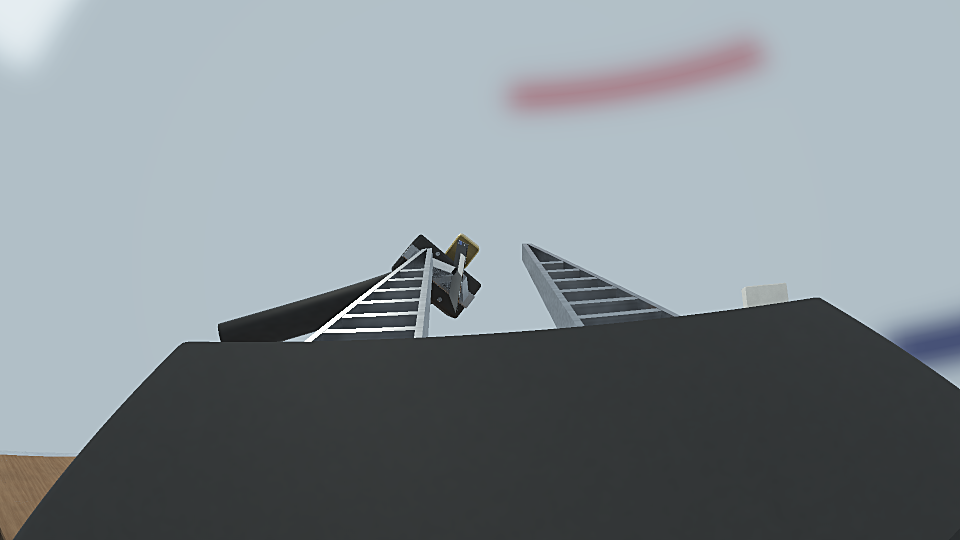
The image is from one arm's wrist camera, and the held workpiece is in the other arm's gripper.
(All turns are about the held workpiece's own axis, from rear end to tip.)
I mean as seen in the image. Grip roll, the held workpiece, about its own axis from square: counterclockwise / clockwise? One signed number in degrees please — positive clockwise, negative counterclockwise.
-30.7
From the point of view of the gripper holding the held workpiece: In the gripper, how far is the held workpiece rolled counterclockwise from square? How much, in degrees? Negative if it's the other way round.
-30.7
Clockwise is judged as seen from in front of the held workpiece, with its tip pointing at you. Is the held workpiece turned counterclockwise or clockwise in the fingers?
Counterclockwise
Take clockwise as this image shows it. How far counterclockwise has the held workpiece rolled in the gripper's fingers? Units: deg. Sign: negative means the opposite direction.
+30.7
